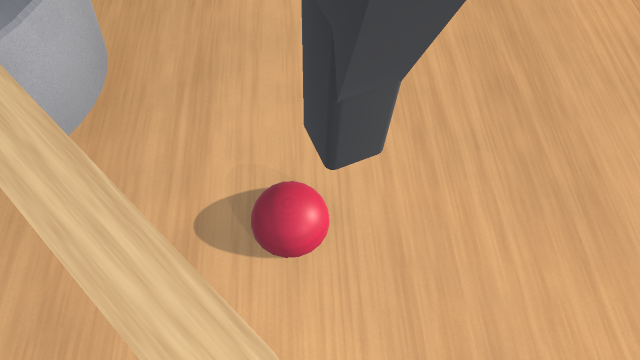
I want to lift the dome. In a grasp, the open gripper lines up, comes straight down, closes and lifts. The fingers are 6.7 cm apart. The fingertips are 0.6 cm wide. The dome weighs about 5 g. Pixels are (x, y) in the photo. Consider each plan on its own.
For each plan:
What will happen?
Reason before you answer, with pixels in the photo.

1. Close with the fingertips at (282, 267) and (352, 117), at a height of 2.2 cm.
Way in: clear.
Between the pads: nothing. They close 0.8 cm short of it.
Answer: The fingers miss it, and close on air.

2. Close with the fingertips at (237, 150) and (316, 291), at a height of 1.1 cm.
Way in: clear.
The fingers overlap it by 0.4 cm from their tips.
They meet a corner or a slope.
That's too steep for friction to hold.
Answer: It slips out of the fingers as they lift.
